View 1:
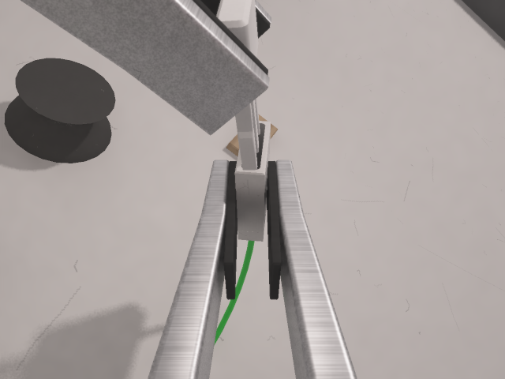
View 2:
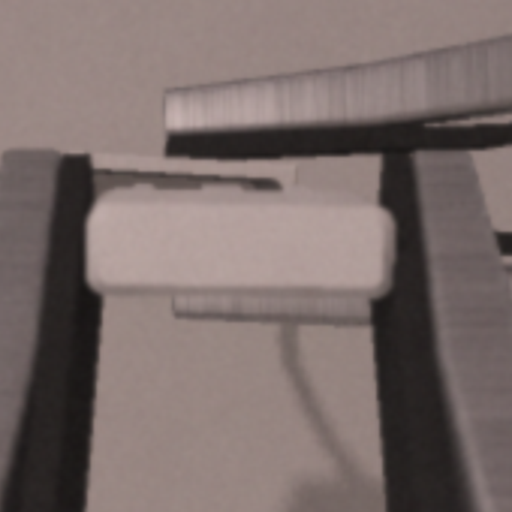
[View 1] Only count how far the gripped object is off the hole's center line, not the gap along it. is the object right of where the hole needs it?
no

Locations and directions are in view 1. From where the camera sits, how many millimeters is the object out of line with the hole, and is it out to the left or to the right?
0.7 mm, to the left

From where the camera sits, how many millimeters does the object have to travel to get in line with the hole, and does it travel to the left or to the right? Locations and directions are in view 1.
0.7 mm, to the right

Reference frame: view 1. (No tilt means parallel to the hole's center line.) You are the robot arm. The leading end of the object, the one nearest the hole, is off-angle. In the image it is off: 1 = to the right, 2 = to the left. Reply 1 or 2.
1

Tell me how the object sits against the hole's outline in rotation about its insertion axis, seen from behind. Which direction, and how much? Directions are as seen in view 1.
Counterclockwise, 2.4 degrees

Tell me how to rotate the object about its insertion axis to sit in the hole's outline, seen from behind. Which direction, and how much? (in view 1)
Clockwise, 2.4 degrees

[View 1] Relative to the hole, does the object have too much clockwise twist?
No.

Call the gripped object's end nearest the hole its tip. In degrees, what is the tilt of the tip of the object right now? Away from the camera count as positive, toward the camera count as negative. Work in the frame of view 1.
-2.6°

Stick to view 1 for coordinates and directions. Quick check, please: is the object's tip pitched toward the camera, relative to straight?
Yes

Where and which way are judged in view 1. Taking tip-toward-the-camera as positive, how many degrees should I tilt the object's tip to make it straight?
-2.6 degrees

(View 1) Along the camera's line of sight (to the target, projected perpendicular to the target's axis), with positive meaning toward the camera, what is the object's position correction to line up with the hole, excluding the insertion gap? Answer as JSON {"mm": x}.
{"mm": -3.7}
